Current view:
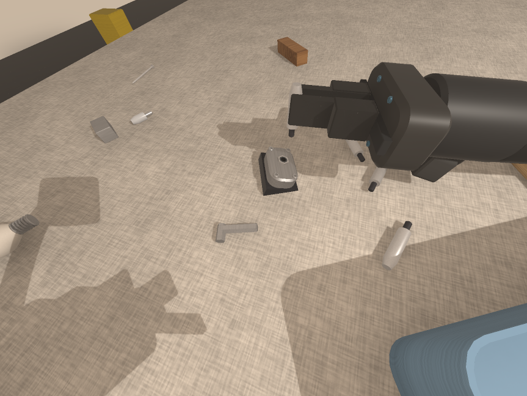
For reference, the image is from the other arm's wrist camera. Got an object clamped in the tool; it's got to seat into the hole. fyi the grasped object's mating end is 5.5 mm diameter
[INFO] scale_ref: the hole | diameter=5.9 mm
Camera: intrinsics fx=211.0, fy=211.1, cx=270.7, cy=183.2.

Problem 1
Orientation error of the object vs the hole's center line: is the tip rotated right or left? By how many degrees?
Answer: right, 14°
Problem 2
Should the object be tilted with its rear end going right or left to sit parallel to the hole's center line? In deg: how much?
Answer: right, 14°
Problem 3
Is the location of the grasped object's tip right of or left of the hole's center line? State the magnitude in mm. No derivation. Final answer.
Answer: left, 1.9 mm
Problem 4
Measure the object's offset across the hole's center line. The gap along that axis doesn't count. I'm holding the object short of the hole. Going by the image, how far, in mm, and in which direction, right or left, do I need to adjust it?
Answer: 1.9 mm, right
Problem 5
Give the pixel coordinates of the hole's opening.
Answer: [283, 159]
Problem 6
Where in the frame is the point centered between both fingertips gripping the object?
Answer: [289, 104]
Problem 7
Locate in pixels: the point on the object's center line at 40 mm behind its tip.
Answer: [295, 95]
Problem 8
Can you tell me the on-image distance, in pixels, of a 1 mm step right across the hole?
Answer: 0.9
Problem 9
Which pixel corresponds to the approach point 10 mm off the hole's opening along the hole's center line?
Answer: [286, 152]
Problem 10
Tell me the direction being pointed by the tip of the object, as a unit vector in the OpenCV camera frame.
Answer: [-0.02, 0.65, 0.76]
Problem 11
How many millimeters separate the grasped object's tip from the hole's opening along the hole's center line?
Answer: 30.3 mm
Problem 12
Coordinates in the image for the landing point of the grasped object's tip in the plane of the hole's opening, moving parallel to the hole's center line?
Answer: [282, 158]
